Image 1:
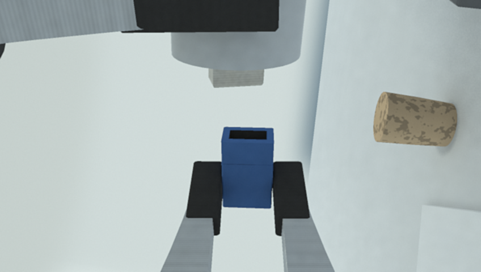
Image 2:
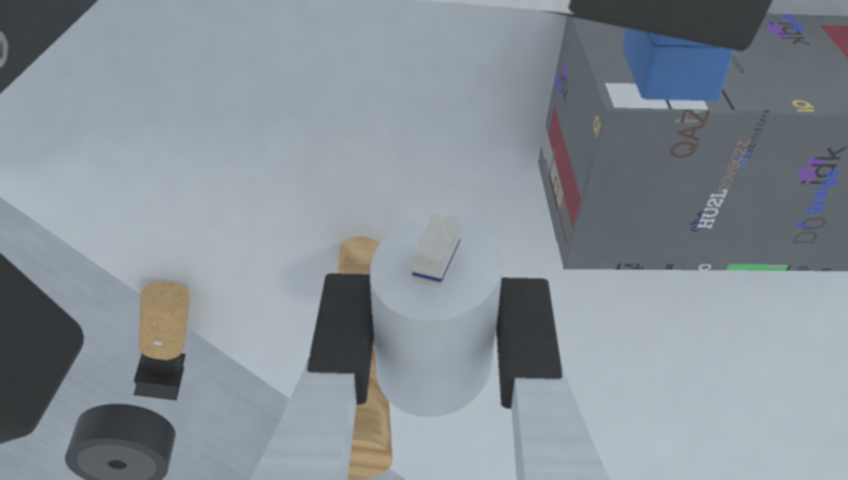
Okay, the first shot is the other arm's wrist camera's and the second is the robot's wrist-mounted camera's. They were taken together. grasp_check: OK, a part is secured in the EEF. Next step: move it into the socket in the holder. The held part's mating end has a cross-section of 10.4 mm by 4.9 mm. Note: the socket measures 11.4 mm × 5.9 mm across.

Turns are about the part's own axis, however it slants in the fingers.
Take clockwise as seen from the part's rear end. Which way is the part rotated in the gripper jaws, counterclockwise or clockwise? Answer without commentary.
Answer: counterclockwise

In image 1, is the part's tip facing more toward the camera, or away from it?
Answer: away
